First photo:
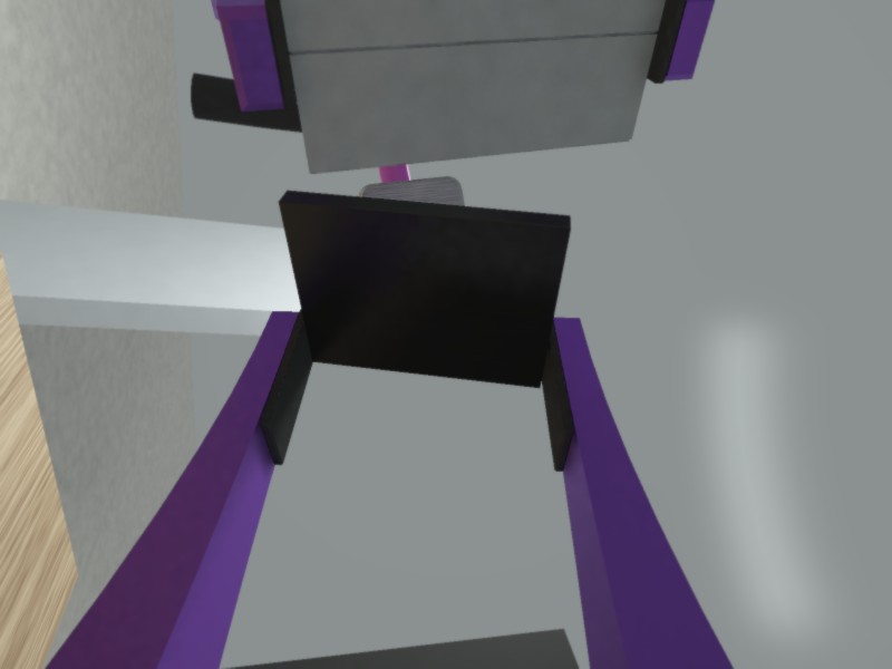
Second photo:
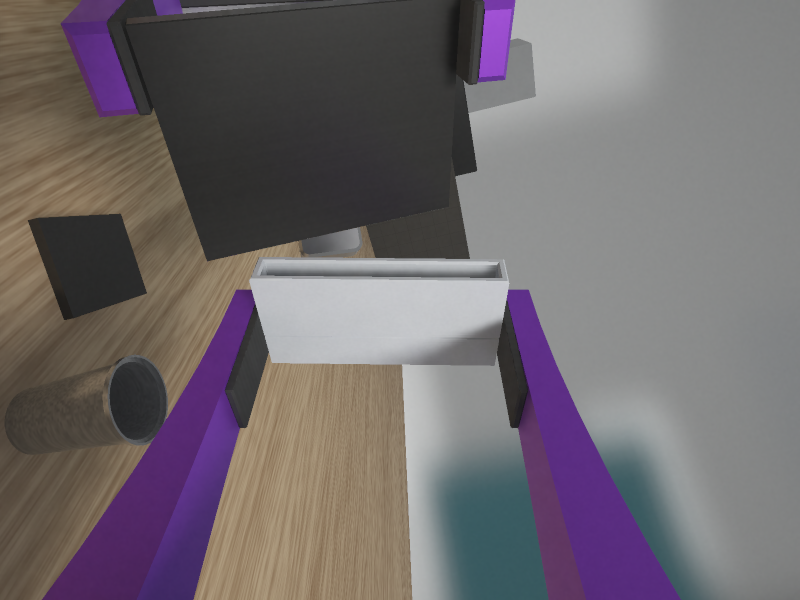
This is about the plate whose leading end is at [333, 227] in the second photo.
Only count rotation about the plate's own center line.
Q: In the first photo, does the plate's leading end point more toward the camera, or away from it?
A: toward

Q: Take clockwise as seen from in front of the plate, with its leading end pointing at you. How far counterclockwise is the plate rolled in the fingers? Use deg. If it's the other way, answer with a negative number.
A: -7
